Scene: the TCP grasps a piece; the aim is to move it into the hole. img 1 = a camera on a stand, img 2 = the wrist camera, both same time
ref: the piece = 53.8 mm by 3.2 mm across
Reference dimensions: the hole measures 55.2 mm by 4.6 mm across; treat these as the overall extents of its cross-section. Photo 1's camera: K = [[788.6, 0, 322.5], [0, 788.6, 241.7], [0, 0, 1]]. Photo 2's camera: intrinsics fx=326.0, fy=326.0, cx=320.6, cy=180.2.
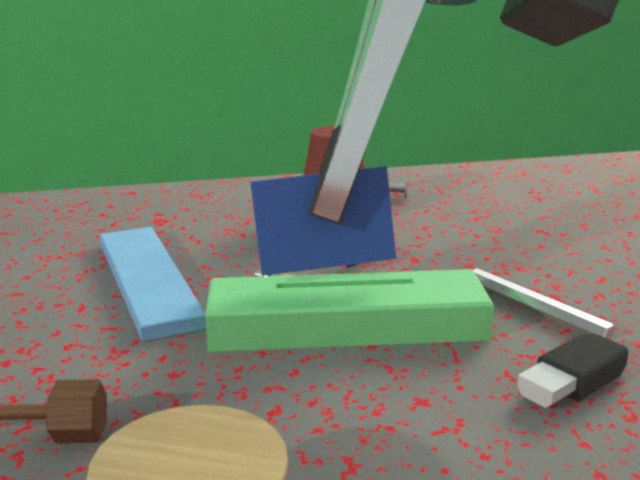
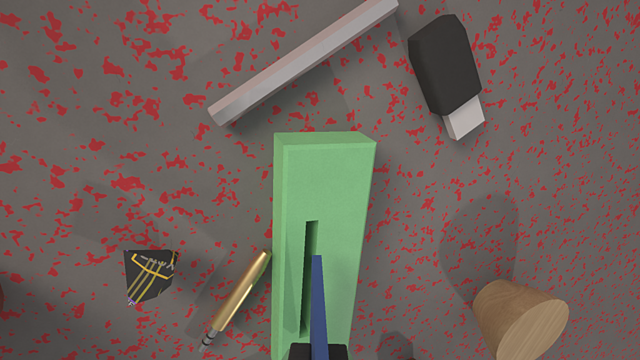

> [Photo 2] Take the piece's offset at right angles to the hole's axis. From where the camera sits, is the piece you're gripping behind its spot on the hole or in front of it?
Behind
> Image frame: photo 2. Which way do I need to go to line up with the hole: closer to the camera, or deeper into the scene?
Closer to the camera.
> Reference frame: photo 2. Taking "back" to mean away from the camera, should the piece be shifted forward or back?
forward
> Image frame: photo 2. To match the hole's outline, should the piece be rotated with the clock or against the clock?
with
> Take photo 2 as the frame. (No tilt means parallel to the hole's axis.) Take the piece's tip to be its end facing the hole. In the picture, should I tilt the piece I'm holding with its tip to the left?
Yes
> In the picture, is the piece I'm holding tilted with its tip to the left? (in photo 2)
No
